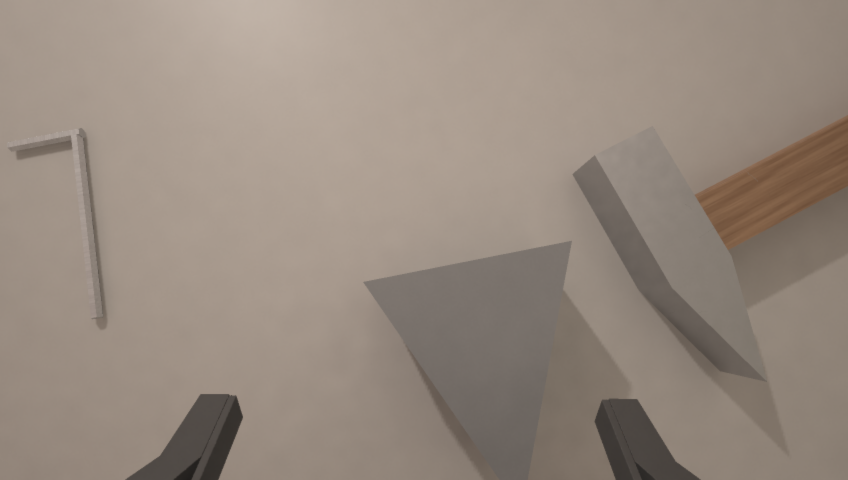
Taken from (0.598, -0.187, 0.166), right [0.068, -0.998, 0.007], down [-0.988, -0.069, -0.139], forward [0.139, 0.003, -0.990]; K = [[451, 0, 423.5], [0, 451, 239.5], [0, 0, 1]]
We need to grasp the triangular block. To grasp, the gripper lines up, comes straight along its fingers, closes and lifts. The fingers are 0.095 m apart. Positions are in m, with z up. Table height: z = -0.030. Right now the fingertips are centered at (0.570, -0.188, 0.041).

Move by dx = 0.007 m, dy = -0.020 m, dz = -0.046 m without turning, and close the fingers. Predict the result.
It's held firmly, and lifts cleanly.

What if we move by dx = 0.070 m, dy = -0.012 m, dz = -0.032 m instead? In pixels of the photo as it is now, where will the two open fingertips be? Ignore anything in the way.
(333, 184) and (599, 188)

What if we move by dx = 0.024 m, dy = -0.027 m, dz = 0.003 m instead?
(346, 320) and (702, 324)

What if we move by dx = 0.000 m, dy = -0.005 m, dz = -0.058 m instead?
(312, 373) and (552, 376)

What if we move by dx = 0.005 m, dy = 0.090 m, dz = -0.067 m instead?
(90, 341) and (320, 344)
